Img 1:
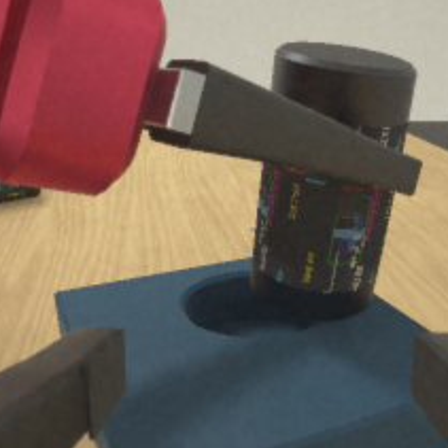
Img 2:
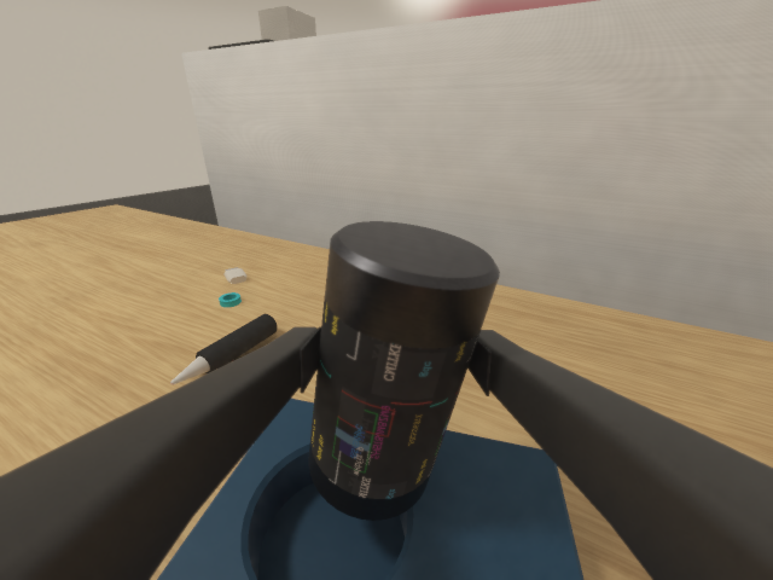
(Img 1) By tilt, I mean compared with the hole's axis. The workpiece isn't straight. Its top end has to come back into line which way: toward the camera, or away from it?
away

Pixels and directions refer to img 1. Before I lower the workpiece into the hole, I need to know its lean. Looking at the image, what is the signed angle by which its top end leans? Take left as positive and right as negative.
-6°

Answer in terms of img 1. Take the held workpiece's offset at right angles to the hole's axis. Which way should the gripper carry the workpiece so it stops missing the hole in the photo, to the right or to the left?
It should carry it to the left.
